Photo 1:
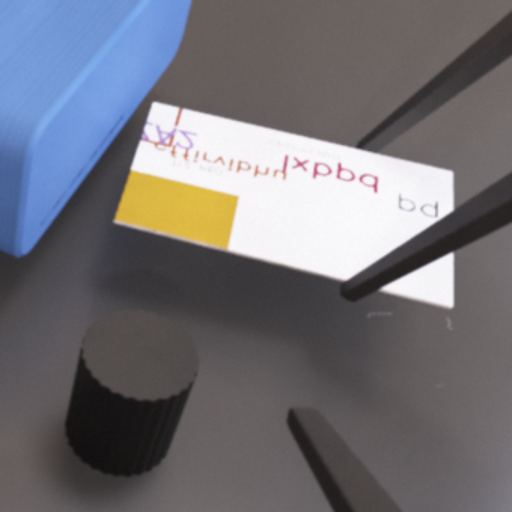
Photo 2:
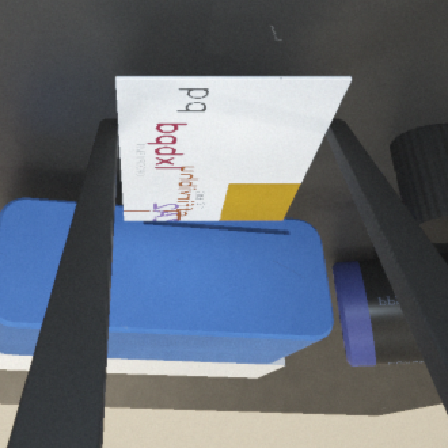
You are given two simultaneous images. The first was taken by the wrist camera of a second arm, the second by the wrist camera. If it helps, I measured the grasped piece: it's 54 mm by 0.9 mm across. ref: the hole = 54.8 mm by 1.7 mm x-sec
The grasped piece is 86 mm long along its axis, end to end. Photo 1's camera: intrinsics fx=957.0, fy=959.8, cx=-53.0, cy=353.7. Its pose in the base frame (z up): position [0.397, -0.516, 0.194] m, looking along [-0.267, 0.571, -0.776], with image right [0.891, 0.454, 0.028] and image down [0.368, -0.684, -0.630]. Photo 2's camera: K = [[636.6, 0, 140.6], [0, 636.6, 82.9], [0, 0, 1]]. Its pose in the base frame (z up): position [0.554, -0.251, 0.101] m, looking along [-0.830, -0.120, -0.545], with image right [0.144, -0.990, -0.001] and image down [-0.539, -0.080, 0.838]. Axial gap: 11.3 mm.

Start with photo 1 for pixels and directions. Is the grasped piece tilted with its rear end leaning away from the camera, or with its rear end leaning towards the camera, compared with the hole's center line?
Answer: Away
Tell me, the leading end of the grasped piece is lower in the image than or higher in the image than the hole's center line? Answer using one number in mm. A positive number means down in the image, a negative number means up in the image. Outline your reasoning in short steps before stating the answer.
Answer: Tip at (134, 158), hole at (84, 167)
Gap along the axis ≈ 11.3 mm
Pushed straight in, it lands at (97, 145)
Its miss has a component of 25.9 px up in the image
Scale that way ≈ 3.65 px/mm
Offset = 25.9 / 3.65 = 7.1 mm
Final answer: -7.1
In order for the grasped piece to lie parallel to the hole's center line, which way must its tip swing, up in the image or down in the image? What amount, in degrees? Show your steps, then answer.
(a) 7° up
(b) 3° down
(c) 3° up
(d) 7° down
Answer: Tip at (134, 158)
50 mm back along its center line: (314, 202)
If it were straight, that would be at (308, 223)
The difference has a component of 22.3 px up in the image
At about 3.87 px/mm, that's 22.3 / 3.87 = 5.8 mm
Its rear end leans asin(5.8 / 50) = 7° that way, so its tip points down in the image
Final answer: a
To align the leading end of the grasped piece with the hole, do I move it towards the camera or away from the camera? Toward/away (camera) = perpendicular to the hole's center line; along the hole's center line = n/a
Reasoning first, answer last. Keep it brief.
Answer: Photo 1: tip at (134, 158), hole at (84, 167)
Photo 2: tip at (203, 219), hole at (217, 227)
Let g be the gap along the axis, d the offset away from photo 1's camera, and s the offset downward in photo 1
s ≈ -7.1 mm
In photo 1 it looks 12.2 mm out along the axis: 0.97 g + 0.24 d = 12.2
In photo 2 it looks -5.4 mm across the axis (right is positive): -1.0 d - 0.01 s = -5.4
Solving: g = 11.2 mm, d = 5.5 mm
Final answer: Towards
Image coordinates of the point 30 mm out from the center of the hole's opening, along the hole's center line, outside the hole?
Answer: (184, 205)
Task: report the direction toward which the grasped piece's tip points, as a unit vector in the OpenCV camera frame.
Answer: [-0.95, -0.27, 0.17]
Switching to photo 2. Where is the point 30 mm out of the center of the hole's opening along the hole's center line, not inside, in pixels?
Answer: (245, 194)
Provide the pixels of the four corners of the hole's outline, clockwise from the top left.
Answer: (145, 219), (287, 230), (288, 234), (145, 224)
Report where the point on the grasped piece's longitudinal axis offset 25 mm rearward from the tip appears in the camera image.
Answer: (209, 188)
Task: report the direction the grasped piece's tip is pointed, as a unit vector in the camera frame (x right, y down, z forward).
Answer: [0.00, 0.56, 0.83]
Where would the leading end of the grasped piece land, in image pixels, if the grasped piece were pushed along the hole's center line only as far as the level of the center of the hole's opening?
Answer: (194, 230)
